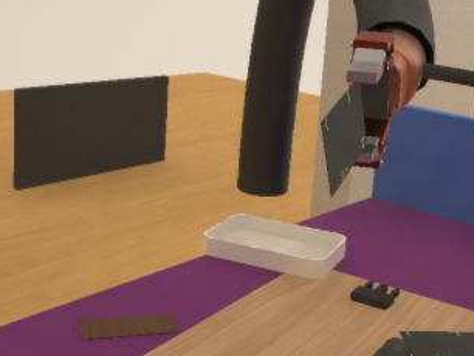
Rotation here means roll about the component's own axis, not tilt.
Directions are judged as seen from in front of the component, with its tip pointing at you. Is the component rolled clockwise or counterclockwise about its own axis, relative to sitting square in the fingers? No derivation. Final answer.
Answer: Counterclockwise
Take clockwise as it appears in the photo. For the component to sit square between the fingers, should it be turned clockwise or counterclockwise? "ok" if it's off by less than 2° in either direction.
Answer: Clockwise
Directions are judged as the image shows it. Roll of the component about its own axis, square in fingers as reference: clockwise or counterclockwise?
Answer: Counterclockwise
